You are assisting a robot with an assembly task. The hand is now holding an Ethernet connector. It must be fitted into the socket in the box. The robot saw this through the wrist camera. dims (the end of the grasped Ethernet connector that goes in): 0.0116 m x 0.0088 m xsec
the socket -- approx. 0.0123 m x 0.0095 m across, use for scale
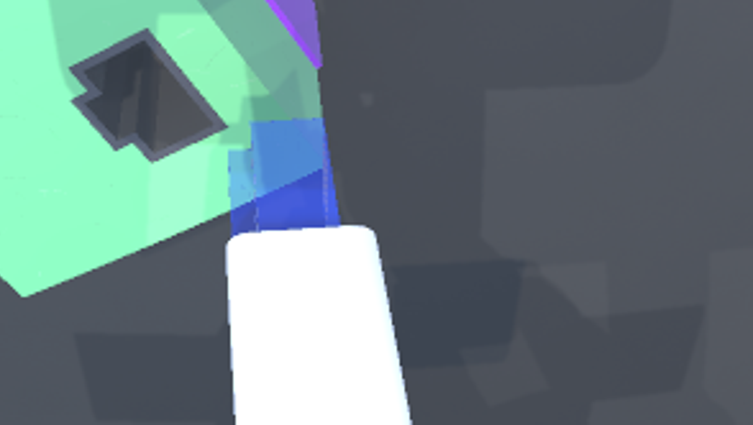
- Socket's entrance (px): [149, 98]
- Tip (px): [287, 164]
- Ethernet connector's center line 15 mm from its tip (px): [301, 284]
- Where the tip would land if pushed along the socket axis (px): [283, 108]
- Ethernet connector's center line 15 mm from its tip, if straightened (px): [295, 281]
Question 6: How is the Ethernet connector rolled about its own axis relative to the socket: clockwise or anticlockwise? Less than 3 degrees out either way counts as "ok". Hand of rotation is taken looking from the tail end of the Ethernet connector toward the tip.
Clockwise
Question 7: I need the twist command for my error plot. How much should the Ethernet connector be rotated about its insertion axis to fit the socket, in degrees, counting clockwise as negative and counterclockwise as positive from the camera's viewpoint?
30°
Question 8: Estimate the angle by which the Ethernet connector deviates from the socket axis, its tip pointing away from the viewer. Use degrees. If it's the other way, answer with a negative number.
-1
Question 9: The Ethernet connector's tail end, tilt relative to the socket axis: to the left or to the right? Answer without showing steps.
Right
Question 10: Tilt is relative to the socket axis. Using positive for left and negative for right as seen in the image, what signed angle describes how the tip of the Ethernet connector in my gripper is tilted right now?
2°
